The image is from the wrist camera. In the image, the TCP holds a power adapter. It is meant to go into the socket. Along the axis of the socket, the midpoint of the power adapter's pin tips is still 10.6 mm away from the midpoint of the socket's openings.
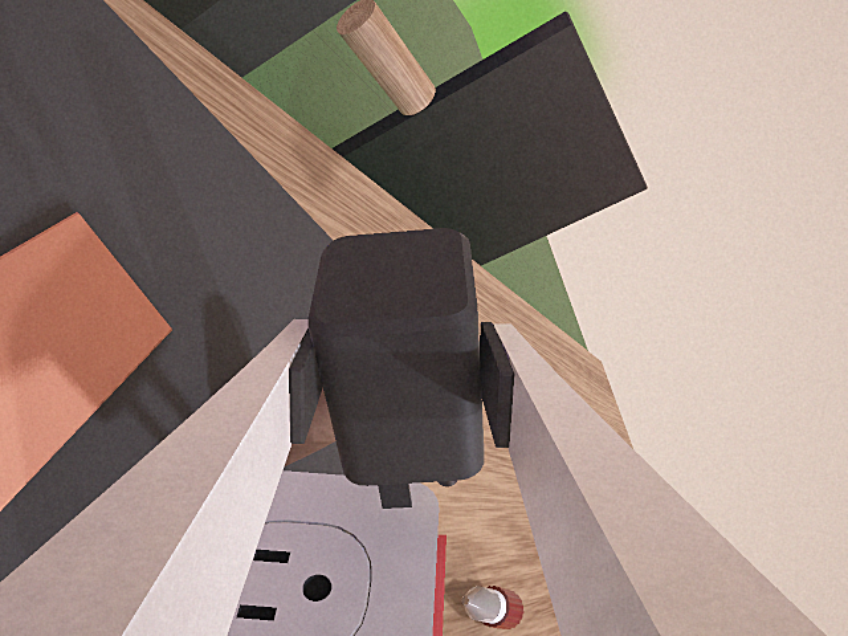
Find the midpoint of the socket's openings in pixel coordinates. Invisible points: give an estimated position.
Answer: (289,585)

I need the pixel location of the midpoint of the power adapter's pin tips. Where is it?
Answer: (421,481)

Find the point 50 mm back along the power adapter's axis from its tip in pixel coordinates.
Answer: (396,298)

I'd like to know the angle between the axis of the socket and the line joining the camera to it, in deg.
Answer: 31.5°

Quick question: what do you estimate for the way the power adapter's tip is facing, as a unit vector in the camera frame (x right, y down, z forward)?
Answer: [0.09, 0.79, 0.60]

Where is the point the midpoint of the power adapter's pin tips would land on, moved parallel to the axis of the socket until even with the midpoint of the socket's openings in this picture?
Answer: (419,510)

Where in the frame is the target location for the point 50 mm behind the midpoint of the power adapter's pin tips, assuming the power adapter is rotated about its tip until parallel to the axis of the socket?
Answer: (431,298)

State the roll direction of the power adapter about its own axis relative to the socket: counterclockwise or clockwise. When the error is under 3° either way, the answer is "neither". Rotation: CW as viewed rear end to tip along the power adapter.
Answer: Counterclockwise

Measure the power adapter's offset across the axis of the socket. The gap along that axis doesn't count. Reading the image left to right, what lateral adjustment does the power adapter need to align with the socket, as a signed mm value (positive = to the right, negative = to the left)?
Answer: -28.9 mm

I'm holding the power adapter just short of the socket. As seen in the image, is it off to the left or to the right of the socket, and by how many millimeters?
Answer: To the right, 28.9 mm

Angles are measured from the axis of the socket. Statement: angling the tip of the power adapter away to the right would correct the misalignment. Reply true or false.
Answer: false

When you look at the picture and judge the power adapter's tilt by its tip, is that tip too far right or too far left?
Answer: The tip is too far right.

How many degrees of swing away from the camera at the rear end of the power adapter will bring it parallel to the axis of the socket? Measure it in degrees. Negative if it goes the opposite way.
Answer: -1.0

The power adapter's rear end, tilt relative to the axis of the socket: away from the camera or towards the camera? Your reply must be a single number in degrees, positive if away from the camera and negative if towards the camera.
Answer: 1.0

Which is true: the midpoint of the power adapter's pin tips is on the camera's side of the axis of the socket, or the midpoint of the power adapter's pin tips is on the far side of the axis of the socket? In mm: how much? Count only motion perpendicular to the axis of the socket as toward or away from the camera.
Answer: Far side, 16.2 mm

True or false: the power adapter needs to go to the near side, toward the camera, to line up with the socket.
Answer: True

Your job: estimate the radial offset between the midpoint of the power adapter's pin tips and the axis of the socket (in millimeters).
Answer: 33.1 mm
